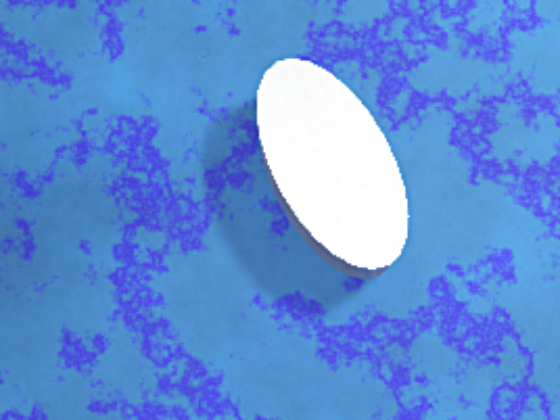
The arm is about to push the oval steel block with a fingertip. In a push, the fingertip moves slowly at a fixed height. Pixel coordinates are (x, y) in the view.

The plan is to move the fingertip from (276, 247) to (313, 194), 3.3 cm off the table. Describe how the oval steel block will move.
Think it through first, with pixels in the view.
In the view, it goes mostly up.
The center of mass is at (330, 173). Projected to the push's height, it's at (331, 167).
The push's line passes through the center of mass.
Pushing up, through the center of mass, slides it with almost no turn.
Answer: It slides along with almost no turn.
